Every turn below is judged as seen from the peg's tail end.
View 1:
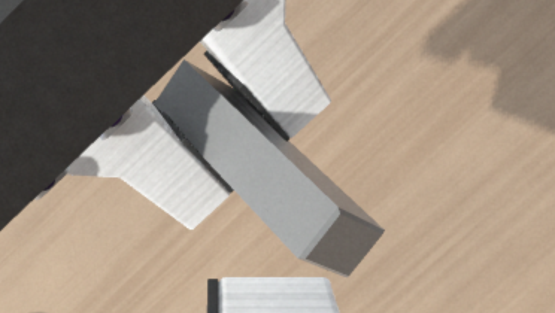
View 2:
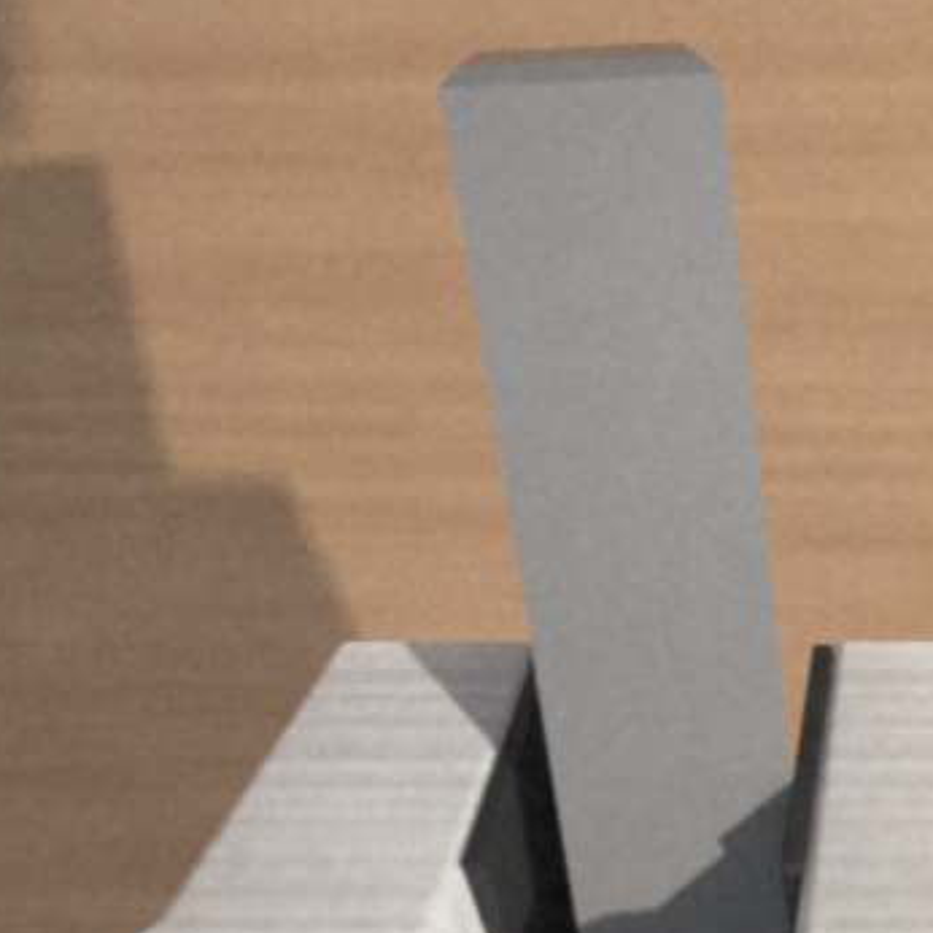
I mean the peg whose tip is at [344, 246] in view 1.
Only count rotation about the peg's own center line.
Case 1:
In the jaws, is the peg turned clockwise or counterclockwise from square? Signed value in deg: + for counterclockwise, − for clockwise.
-14
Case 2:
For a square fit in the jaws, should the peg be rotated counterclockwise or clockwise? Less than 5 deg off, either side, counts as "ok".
counterclockwise
